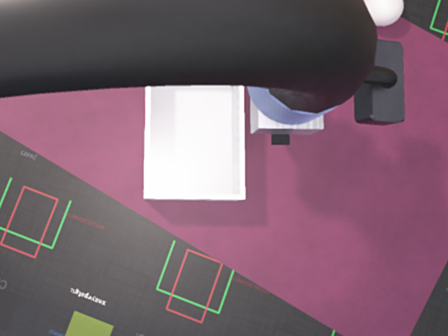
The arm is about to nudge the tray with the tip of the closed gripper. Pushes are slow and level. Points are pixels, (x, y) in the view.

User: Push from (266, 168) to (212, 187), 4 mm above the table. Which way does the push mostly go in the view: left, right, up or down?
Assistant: left

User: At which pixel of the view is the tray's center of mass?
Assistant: (191, 130)

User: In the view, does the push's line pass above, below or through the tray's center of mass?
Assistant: Below it

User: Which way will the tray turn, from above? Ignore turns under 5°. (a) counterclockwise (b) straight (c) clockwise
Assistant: c
